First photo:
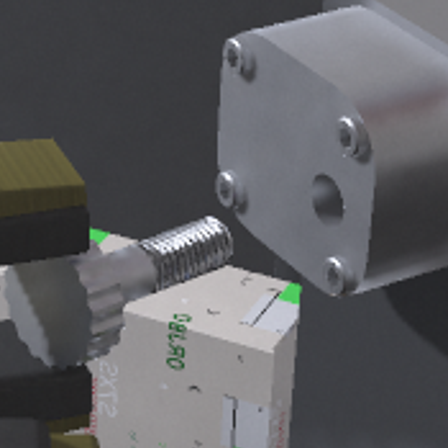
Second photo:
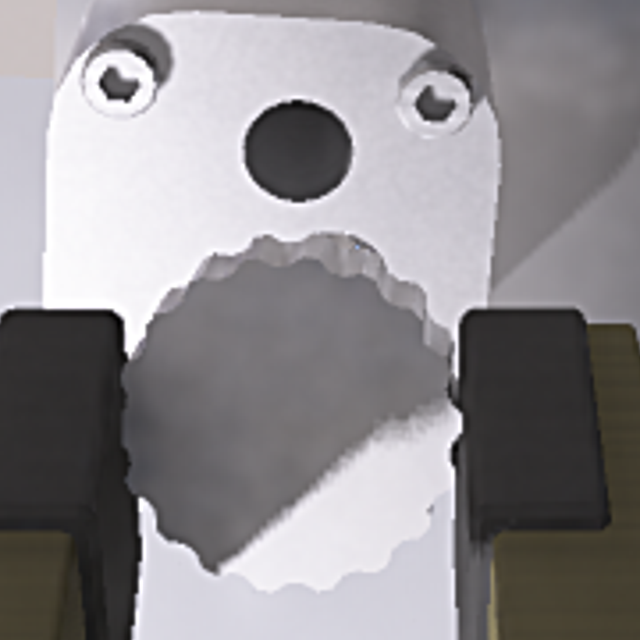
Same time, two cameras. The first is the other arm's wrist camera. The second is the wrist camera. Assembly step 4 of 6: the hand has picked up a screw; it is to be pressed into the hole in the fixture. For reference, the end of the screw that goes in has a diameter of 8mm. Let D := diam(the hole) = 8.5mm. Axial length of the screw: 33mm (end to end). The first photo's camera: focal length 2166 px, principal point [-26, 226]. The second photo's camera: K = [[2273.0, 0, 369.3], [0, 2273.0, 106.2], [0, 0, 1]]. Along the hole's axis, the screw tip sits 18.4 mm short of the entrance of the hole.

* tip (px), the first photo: [215, 242]
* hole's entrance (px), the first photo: [327, 201]
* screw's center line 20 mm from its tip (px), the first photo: [117, 278]
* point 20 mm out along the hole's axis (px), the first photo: [215, 232]
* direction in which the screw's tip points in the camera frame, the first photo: [0.77, -0.26, 0.58]
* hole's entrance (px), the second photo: [297, 151]
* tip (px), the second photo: [334, 285]
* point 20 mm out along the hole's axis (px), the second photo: [289, 264]
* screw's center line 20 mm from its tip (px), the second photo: [309, 361]
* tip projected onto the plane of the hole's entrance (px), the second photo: [337, 179]
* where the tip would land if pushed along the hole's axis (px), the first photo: [317, 213]
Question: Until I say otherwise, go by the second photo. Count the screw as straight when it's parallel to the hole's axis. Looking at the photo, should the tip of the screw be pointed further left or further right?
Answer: It should be pointed further left.
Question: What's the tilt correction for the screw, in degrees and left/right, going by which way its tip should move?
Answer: 4° left
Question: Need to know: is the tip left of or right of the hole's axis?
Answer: right
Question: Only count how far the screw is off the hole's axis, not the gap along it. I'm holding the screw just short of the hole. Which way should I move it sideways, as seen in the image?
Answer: Left.
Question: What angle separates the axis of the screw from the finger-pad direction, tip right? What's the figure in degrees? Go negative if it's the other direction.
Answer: 4
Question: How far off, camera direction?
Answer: 2 mm too far from the camera.
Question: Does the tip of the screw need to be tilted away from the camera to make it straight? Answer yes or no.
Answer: no
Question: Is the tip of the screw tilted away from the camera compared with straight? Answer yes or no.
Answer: yes
